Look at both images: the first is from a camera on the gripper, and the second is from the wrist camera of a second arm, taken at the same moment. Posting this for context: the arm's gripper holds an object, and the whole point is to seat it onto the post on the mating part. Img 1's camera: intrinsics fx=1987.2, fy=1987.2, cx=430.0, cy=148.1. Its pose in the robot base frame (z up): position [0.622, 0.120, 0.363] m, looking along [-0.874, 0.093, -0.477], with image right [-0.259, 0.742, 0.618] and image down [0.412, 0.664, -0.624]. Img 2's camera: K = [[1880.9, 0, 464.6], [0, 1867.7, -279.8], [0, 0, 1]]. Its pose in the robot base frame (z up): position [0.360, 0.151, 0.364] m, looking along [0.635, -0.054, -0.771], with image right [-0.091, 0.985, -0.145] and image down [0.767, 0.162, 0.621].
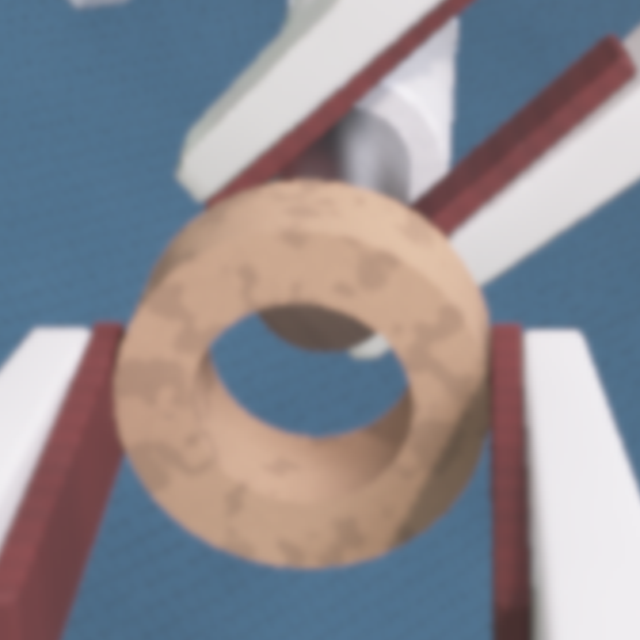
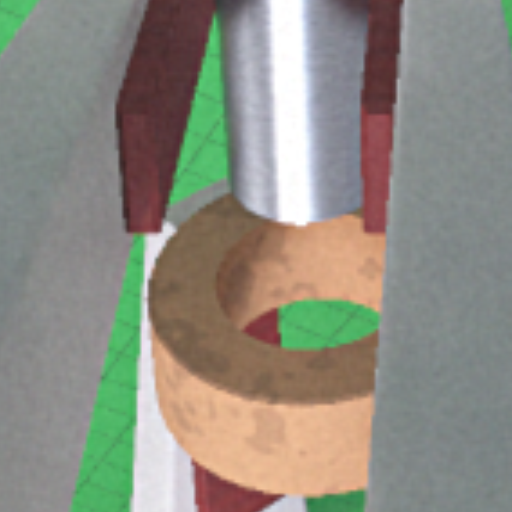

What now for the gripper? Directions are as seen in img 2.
It's lined up and straight, so push it straight on.
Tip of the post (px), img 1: (324, 283)
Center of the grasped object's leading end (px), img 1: (313, 344)
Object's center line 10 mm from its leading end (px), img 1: (302, 404)
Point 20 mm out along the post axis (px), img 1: (303, 395)
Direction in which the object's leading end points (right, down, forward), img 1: [0.03, -0.34, 0.94]
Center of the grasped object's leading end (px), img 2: (313, 277)
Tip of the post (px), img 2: (307, 169)
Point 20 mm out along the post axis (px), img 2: (315, 354)
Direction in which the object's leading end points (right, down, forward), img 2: [0.00, -0.90, -0.44]
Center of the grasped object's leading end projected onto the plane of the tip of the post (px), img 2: (308, 169)
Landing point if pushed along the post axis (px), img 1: (324, 284)
